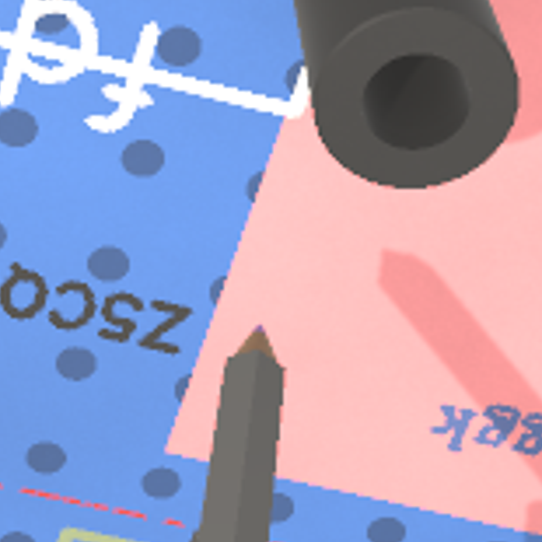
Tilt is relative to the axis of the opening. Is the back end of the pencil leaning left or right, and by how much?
Left, 7°
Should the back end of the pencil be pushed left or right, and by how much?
Right, 7°
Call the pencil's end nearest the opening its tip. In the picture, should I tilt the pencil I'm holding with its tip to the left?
Yes
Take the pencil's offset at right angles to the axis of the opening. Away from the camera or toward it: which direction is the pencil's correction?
Toward the camera.
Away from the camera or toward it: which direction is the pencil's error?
Away from the camera.
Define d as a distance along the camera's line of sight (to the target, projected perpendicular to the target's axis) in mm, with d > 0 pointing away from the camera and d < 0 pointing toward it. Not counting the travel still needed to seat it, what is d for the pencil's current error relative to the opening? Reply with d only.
20.5
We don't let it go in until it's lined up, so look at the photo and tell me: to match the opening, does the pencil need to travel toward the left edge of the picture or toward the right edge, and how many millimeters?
Toward the right edge, 21.4 mm
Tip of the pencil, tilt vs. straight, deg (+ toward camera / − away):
-2°
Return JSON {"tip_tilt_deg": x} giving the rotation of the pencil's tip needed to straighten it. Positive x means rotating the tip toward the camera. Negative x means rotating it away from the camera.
{"tip_tilt_deg": 2}
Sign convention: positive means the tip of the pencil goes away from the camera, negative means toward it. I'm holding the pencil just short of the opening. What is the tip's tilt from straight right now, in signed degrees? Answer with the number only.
2
